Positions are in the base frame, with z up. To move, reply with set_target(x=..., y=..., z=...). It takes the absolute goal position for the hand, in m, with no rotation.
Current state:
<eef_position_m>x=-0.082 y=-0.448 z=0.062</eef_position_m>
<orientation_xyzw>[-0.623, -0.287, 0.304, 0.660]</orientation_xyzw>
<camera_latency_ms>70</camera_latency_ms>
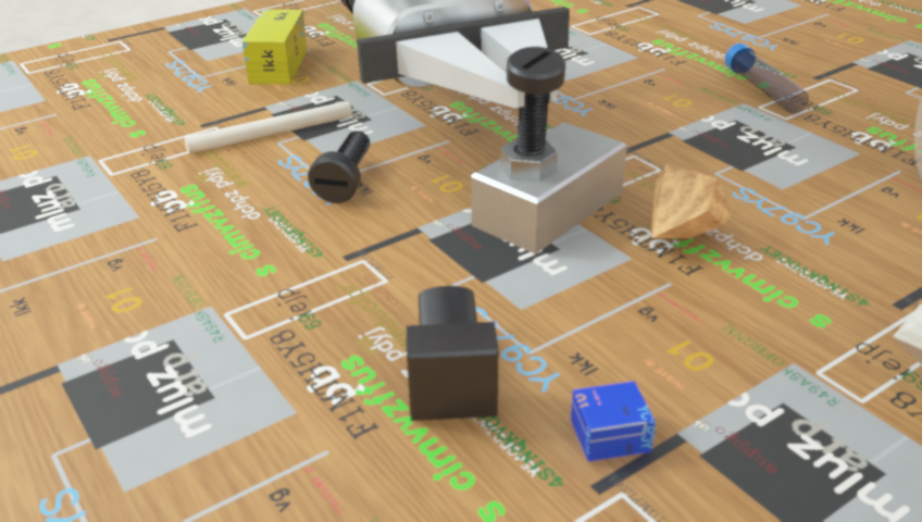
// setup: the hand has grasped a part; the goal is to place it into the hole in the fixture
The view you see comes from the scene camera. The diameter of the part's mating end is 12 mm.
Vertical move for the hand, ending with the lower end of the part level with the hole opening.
set_target(x=-0.082, y=-0.448, z=0.061)
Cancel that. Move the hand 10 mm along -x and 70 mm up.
set_target(x=-0.092, y=-0.448, z=0.132)
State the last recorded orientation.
[-0.623, -0.287, 0.304, 0.660]
